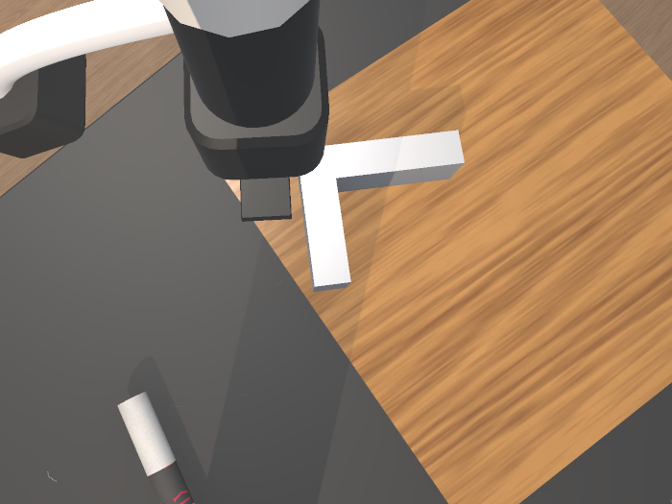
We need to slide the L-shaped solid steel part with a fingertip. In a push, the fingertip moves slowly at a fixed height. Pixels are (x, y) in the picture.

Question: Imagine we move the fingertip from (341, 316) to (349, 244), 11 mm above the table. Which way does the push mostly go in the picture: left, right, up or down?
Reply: up

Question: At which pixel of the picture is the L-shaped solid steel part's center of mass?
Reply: (356, 192)

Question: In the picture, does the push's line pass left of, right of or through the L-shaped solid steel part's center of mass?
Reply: Through it

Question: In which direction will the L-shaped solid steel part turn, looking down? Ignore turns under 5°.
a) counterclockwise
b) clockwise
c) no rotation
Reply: c
